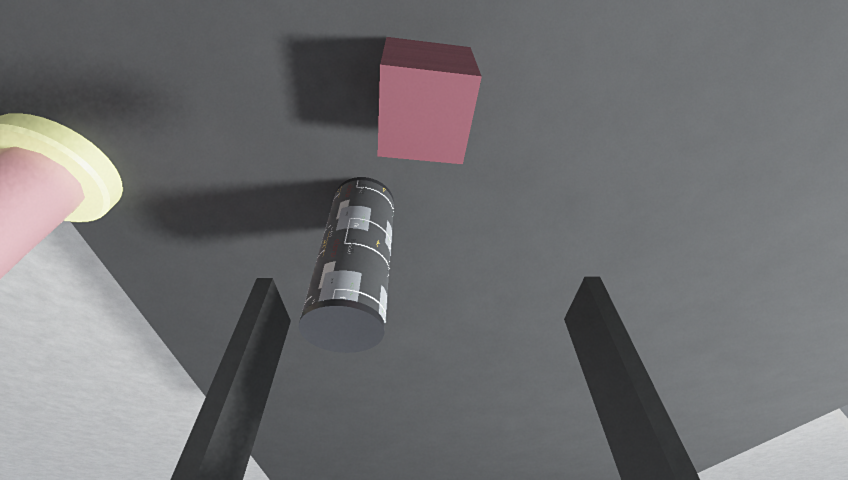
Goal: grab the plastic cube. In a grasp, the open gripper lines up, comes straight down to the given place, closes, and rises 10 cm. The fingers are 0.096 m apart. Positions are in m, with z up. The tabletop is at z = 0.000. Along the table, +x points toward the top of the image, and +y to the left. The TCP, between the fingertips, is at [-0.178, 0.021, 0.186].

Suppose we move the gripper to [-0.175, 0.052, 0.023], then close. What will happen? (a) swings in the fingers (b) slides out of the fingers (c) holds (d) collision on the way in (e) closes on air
d

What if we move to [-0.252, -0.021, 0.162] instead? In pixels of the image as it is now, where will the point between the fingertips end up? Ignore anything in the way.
[506, 348]

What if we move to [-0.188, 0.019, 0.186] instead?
[433, 316]

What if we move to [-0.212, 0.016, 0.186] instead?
[440, 351]

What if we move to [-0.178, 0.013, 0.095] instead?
[439, 157]

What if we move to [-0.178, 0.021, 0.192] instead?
[429, 314]

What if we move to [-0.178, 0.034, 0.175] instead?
[391, 275]

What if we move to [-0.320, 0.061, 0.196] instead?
[357, 463]

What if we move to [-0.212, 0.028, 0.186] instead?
[409, 352]
